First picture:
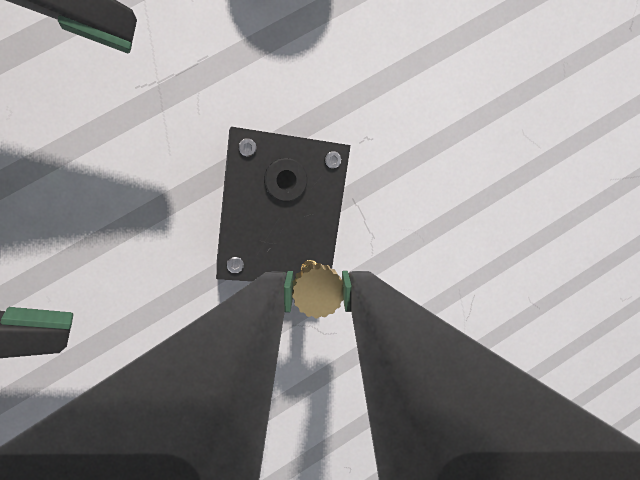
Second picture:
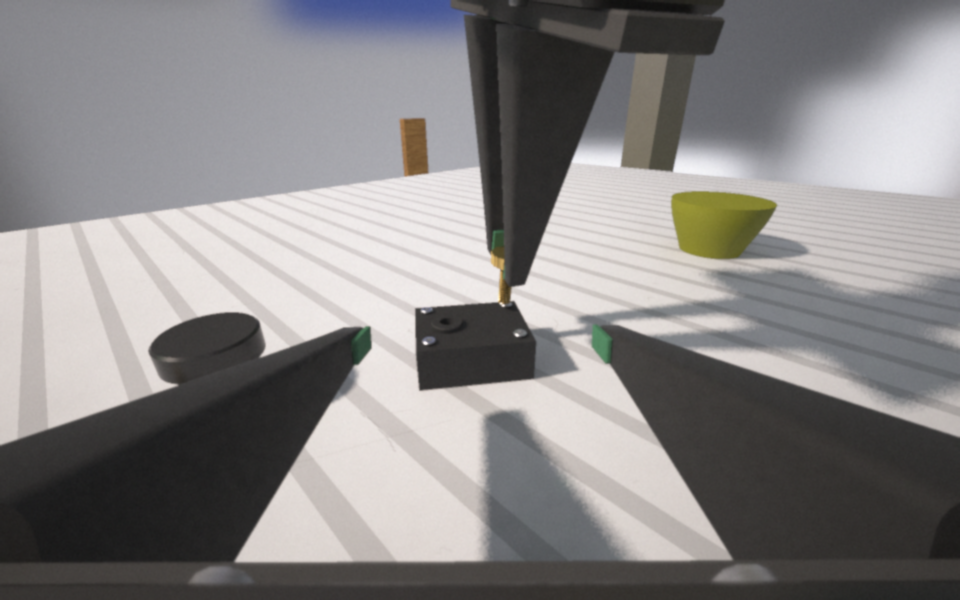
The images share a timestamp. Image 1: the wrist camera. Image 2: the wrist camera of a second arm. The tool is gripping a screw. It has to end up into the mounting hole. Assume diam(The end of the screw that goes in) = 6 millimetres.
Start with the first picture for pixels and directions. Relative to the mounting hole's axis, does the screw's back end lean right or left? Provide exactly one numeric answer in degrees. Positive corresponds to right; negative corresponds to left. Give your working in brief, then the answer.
Tip at (309, 268)
20 mm back along its center line: (316, 287)
If it were straight, that would be at (324, 287)
The difference has a component of 7.9 px left
At about 3.45 px/mm, that's 7.9 / 3.45 = 2.3 mm
Its back end leans asin(2.3 / 20) = 7° that way, so its tip points right
Final answer: -7

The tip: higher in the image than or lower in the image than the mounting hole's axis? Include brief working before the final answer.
Tip at (309, 268), mounting hole at (286, 180)
Gap along the axis ≈ 2.0 mm
Pushed straight in, it lands at (308, 266)
Its miss has a component of 87.2 px down in the image
Scale that way ≈ 3.05 px/mm
Offset = 87.2 / 3.05 = 28.6 mm
Final answer: Lower

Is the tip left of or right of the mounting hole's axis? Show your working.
Tip at (309, 268), mounting hole at (286, 180)
Gap along the axis ≈ 2.0 mm
Pushed straight in, it lands at (308, 266)
Its miss has a component of 21.1 px right
Scale that way ≈ 3.04 px/mm
Offset = 21.1 / 3.04 = 6.9 mm
Final answer: Right
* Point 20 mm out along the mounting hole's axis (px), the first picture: (298, 185)
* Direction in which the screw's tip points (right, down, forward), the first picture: [-0.11, -0.22, 0.97]
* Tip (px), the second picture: (504, 301)
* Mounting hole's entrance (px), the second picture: (447, 321)
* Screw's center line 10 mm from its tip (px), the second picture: (505, 282)
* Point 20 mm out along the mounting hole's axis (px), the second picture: (445, 278)
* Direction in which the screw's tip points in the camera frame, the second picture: [-0.03, 0.85, 0.53]
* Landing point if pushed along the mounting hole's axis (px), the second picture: (504, 305)
